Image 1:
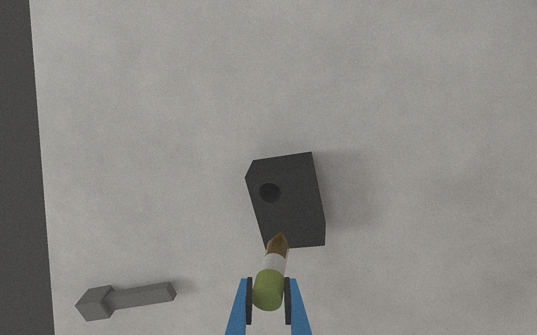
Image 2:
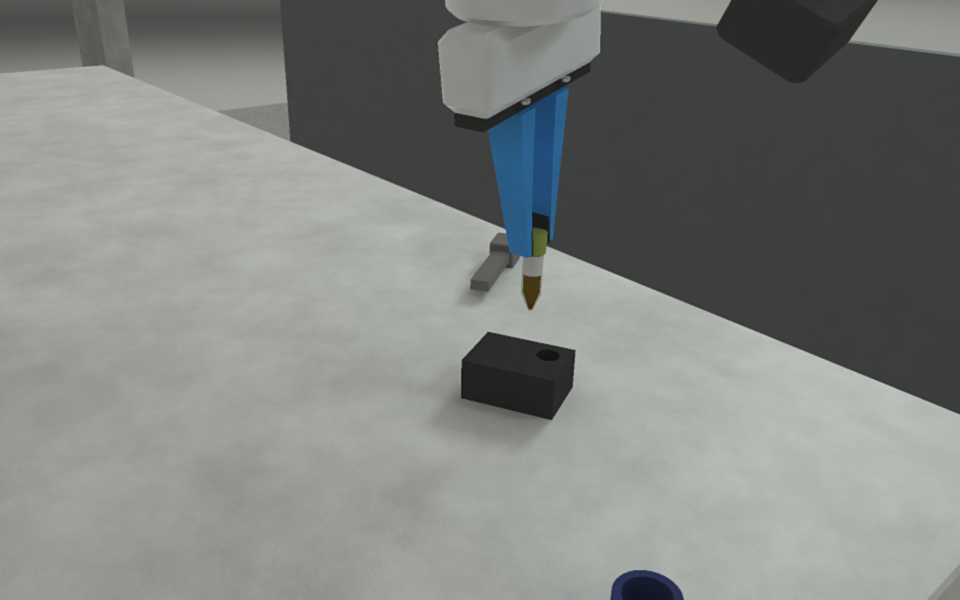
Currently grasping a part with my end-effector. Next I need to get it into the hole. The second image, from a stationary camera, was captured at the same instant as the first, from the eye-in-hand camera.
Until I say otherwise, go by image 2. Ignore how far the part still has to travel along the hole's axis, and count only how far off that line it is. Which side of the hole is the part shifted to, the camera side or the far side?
The camera side, 6 mm.
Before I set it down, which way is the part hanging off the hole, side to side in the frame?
Left
